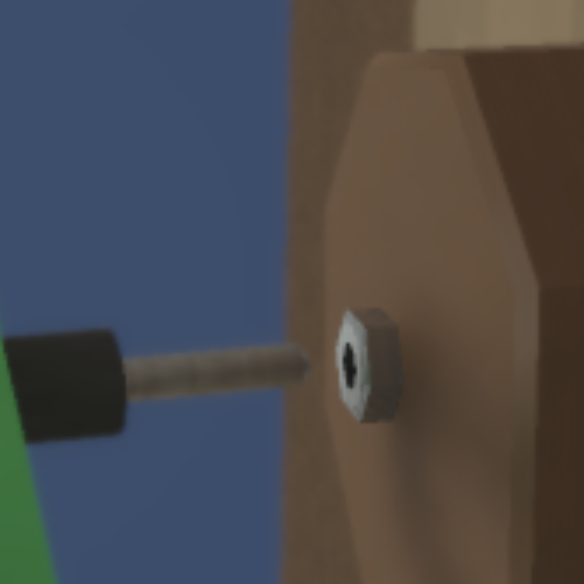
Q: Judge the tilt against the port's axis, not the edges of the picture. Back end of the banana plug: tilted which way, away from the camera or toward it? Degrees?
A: Toward the camera, 7.3°
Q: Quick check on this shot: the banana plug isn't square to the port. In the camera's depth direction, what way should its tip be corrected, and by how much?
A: Toward the camera, 7.3°
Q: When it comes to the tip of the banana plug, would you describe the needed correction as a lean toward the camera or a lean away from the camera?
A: Toward
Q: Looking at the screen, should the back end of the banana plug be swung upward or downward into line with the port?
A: upward
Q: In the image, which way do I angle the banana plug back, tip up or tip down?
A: Tip down
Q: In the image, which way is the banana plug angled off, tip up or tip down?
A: Tip up
